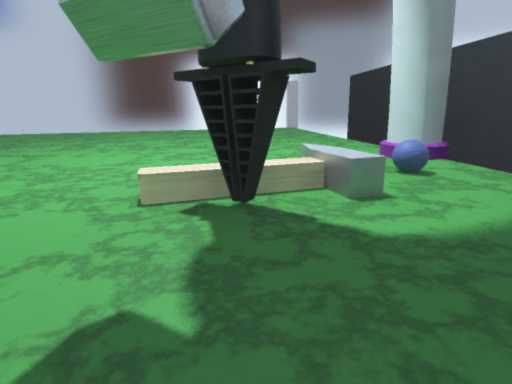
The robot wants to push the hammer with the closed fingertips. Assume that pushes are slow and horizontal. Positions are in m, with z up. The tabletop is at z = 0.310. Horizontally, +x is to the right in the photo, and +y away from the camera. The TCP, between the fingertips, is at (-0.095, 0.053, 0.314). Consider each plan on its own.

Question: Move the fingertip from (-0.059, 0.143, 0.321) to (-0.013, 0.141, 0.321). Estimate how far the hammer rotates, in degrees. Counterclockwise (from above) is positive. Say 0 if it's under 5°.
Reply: -30

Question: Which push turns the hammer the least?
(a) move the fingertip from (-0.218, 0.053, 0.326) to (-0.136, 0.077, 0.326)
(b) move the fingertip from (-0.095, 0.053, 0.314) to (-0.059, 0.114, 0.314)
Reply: (a)

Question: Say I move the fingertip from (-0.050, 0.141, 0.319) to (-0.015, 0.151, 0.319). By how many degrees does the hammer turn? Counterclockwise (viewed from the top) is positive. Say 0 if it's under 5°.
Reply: -30

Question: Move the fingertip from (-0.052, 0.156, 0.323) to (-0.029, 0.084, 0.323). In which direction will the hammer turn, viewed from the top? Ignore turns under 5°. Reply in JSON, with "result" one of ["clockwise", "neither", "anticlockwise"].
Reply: {"result": "anticlockwise"}

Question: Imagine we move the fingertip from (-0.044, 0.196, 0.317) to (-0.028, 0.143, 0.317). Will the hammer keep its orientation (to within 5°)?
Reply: No

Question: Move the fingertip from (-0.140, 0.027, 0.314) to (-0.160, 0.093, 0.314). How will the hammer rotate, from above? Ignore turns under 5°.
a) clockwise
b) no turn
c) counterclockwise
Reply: a

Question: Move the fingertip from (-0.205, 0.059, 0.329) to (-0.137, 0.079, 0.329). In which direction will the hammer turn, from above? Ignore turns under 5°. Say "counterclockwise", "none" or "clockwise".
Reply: none

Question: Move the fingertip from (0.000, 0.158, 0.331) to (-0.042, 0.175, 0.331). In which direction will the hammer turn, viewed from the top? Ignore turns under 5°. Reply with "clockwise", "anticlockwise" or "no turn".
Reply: anticlockwise

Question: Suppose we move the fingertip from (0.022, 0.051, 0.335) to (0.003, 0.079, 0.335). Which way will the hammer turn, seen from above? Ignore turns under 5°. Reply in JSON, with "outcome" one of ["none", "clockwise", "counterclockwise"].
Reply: {"outcome": "none"}

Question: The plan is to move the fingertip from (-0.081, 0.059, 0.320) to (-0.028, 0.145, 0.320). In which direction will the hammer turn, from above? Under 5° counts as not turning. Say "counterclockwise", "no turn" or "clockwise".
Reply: clockwise
